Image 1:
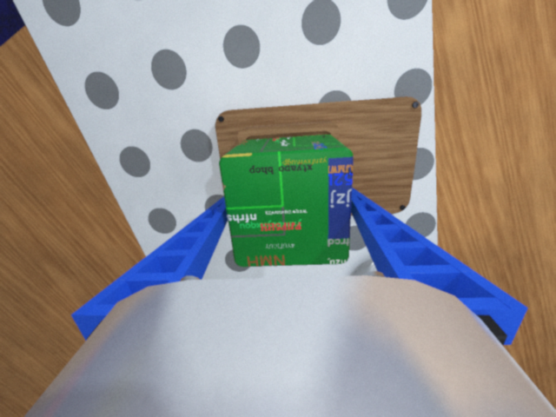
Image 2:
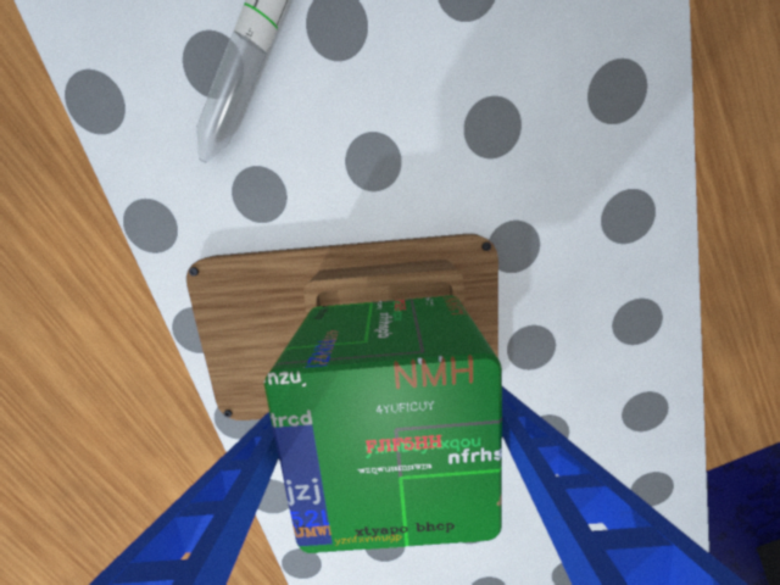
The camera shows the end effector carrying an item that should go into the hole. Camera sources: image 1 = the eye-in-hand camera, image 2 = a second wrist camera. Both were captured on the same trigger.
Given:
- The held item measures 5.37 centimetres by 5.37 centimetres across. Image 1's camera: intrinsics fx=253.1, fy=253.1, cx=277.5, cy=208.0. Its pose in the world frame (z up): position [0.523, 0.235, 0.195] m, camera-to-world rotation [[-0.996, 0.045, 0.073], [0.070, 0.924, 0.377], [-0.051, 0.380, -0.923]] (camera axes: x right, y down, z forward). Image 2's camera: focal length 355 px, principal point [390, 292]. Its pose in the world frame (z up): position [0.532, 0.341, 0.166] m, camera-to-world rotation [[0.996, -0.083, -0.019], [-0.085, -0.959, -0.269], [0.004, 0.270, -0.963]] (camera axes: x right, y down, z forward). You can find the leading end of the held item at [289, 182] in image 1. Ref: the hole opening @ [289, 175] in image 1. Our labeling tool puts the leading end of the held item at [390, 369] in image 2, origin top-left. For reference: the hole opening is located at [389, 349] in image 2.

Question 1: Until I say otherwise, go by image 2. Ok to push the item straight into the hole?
Yes. It's lined up and straight, so slide it straight in.
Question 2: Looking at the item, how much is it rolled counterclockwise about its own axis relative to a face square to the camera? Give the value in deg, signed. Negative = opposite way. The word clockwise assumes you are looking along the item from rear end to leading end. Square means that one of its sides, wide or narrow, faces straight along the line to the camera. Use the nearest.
4
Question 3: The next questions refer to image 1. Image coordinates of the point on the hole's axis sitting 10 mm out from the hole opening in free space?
[289, 179]
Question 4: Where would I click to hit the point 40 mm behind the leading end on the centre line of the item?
[288, 207]
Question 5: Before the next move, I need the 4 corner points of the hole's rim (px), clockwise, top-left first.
[244, 136], [331, 130], [330, 211], [253, 215]
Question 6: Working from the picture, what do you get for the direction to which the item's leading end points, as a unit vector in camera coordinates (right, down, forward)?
[0.05, -0.38, 0.92]
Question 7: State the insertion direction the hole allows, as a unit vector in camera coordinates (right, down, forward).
[0.05, -0.38, 0.92]
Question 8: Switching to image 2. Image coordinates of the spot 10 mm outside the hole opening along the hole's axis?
[389, 360]
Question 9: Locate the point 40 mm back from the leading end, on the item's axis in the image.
[390, 443]
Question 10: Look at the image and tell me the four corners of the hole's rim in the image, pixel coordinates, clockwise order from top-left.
[314, 292], [452, 280], [457, 402], [332, 411]
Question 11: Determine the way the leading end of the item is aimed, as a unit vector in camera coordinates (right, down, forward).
[0.00, -0.27, 0.96]
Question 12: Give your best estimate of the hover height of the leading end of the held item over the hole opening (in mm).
16.9 mm
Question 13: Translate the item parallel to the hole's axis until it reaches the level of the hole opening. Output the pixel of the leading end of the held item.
[389, 350]
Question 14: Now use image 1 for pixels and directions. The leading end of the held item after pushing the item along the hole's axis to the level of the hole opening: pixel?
[289, 175]
